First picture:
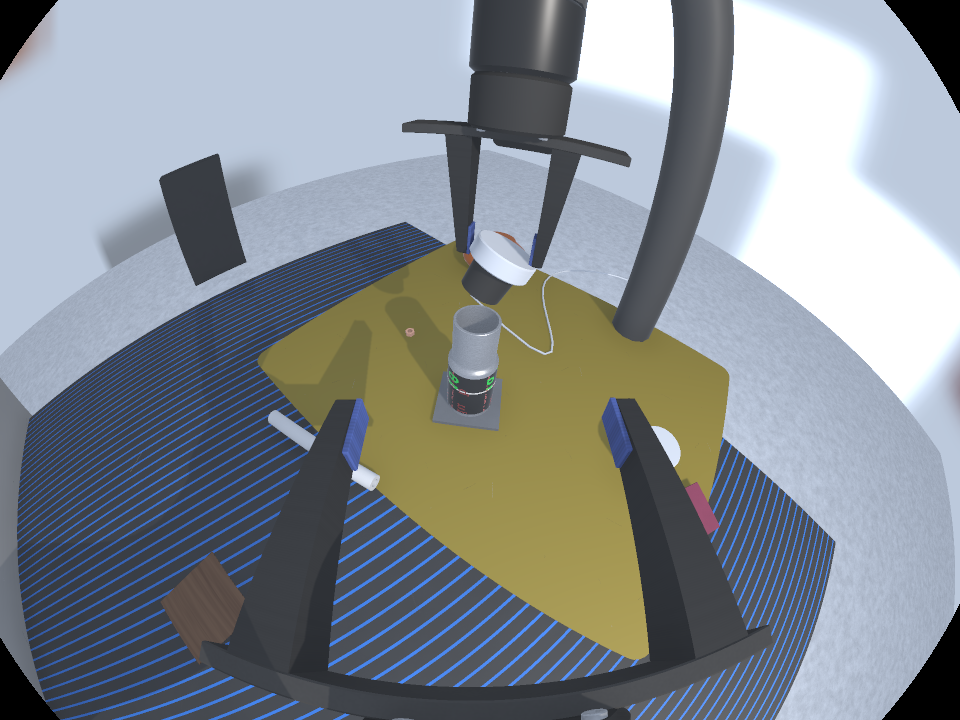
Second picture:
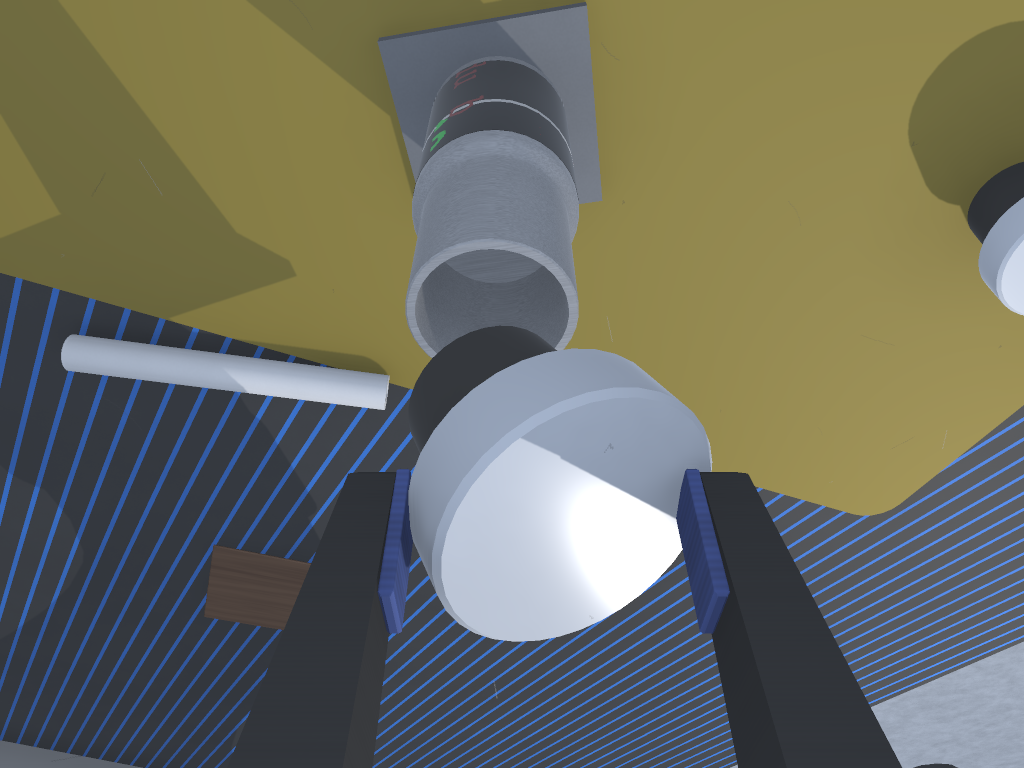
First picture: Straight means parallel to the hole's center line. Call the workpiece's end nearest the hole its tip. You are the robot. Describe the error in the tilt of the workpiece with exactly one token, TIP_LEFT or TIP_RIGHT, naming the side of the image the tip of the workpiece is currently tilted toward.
TIP_LEFT

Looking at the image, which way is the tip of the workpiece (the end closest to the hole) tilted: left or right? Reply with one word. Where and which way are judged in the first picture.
left

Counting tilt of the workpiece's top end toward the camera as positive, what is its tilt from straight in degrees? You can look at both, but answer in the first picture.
-6°

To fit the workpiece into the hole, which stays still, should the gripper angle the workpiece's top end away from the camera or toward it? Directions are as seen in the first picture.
Angle the top end 6 degrees toward the camera.

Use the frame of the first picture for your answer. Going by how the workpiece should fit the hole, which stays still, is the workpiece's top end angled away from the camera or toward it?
The top end is angled 6 degrees away from the camera.
